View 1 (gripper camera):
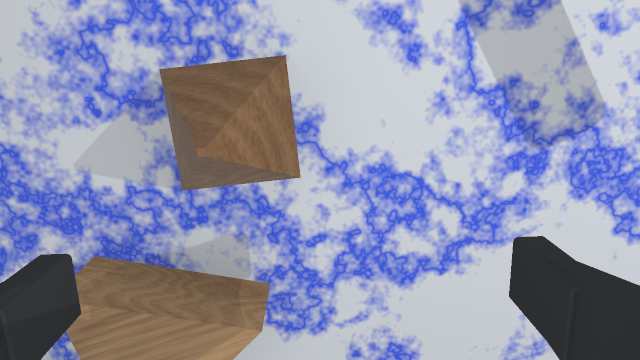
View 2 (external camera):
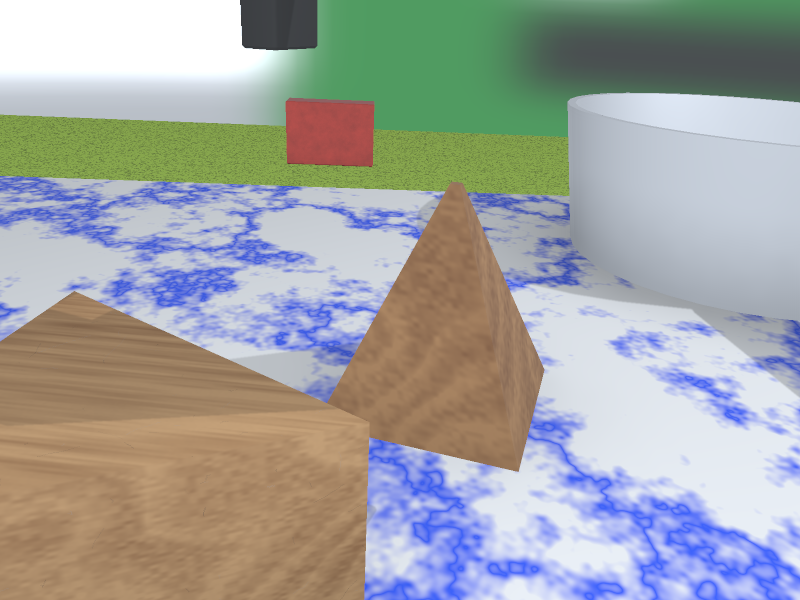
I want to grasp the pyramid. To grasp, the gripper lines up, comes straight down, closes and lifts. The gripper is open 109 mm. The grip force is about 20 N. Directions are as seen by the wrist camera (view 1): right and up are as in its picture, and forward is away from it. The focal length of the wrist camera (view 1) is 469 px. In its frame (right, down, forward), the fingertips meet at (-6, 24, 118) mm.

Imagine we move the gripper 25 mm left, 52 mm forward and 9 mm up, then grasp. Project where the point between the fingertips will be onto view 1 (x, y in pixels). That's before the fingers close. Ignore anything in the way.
(234, 221)

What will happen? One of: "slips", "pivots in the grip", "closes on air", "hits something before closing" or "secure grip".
closes on air

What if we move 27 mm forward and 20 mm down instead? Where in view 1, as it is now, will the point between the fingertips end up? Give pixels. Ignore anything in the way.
(300, 323)

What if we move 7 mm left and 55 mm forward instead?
(285, 245)

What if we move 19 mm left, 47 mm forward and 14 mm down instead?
(249, 289)

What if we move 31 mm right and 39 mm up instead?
(417, 121)
